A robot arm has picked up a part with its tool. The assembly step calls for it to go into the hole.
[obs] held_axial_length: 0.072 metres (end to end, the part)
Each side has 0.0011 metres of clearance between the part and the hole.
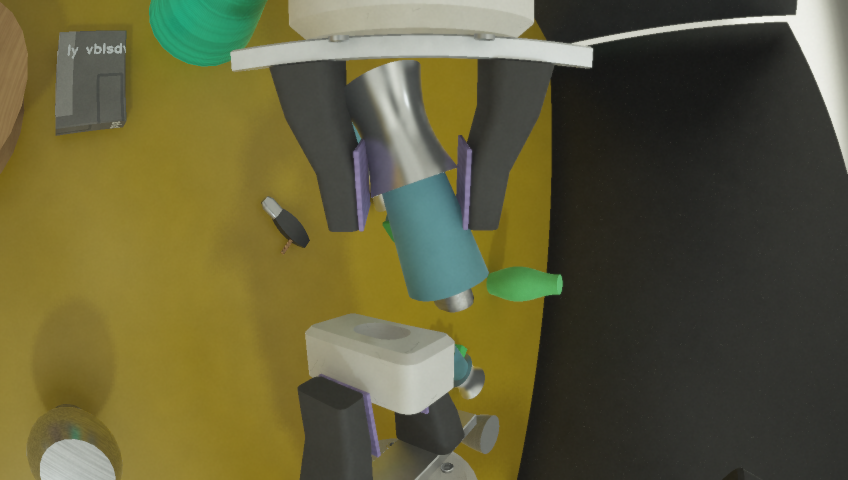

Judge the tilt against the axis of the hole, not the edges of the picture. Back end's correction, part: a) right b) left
a

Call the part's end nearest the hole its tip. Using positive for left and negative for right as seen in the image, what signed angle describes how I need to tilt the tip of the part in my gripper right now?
19°

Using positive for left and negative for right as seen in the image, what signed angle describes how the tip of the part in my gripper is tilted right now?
-19°

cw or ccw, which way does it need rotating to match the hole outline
ccw

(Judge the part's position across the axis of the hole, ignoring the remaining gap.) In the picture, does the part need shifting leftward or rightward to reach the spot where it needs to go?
It needs shifting leftward.

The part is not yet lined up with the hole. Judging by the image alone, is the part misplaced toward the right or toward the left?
Toward the right

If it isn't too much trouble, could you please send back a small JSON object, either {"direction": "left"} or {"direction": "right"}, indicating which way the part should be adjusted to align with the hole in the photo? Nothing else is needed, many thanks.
{"direction": "left"}

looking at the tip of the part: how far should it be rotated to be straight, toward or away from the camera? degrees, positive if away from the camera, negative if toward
-4°

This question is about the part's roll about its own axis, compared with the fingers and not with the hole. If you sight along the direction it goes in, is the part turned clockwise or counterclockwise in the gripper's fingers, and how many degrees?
Counterclockwise, 26 degrees

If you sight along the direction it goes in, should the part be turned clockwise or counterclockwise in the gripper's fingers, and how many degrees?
Clockwise, 26 degrees

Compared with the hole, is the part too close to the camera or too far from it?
Too far

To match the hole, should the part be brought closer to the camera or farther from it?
Closer
